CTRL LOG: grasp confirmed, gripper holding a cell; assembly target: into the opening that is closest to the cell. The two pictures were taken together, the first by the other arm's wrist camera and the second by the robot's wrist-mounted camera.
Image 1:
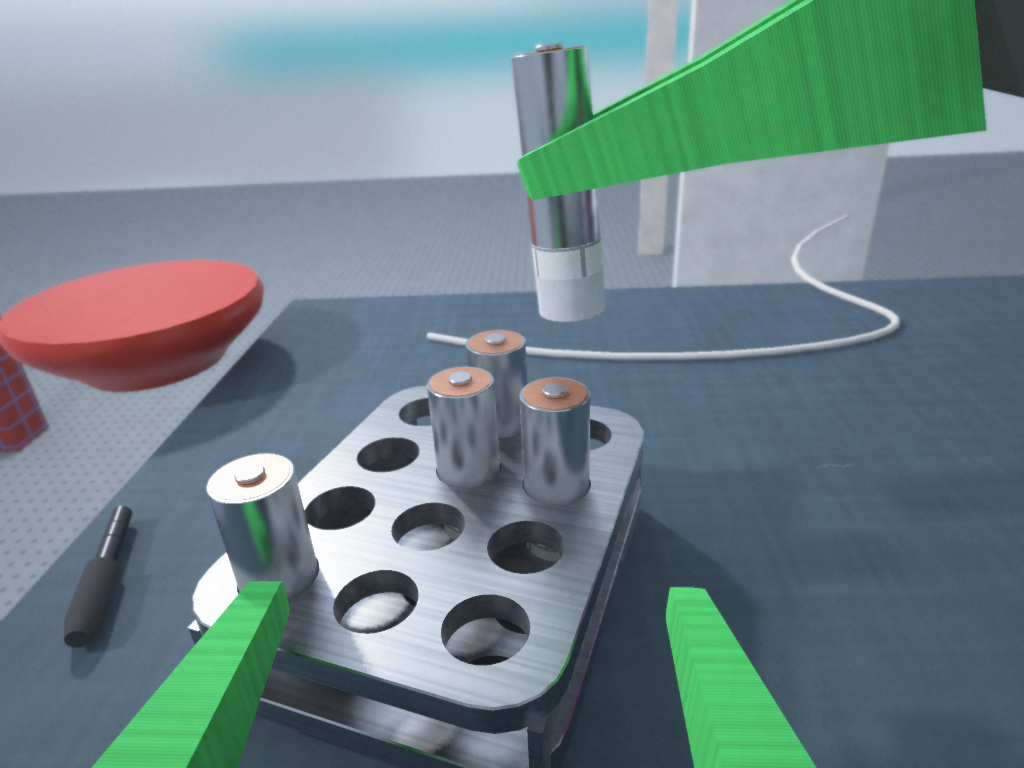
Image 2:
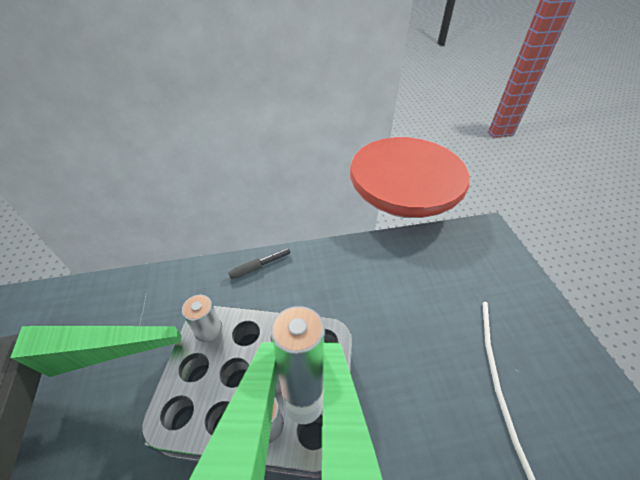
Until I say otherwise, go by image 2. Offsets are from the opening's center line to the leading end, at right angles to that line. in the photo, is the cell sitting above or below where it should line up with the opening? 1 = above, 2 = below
1
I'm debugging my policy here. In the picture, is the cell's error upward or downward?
Upward
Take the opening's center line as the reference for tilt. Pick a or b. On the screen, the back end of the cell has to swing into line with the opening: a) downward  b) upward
a
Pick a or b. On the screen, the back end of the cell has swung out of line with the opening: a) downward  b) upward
b
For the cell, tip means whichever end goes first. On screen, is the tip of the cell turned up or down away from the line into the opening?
down
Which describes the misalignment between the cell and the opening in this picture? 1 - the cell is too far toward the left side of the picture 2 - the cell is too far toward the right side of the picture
1
